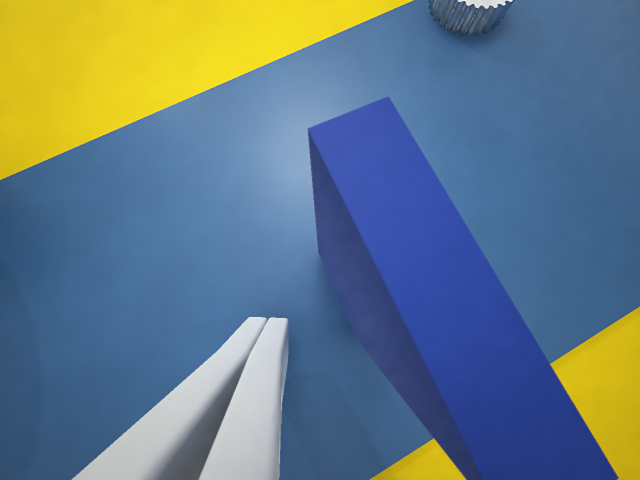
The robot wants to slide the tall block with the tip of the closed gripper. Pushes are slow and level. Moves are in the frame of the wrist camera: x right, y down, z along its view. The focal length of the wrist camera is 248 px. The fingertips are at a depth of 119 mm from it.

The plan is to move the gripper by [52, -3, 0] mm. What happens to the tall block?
It slides, and turns counterclockwise by about 35° (seen from above).
